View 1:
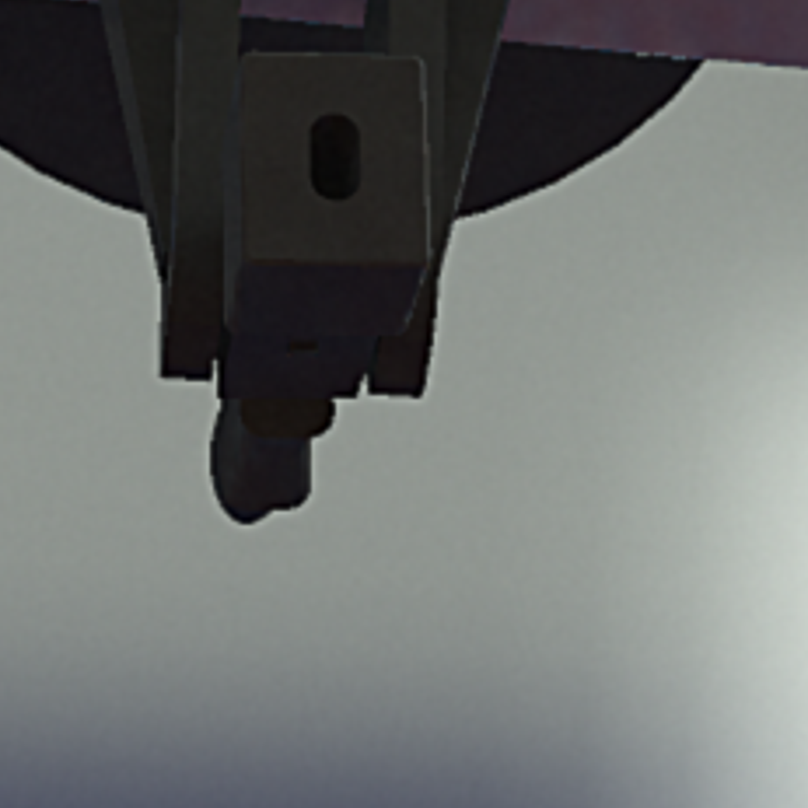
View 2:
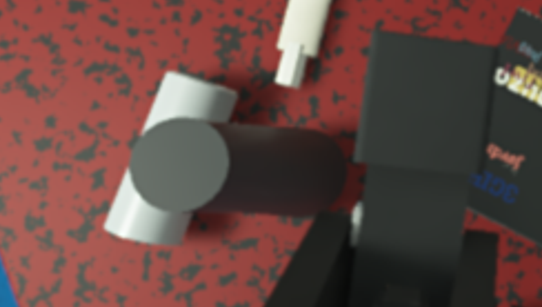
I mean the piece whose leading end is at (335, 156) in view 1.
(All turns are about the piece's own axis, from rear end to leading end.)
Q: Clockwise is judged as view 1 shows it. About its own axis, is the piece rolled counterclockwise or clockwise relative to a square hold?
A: counterclockwise
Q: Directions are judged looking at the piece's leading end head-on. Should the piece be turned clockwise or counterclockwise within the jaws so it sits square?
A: clockwise
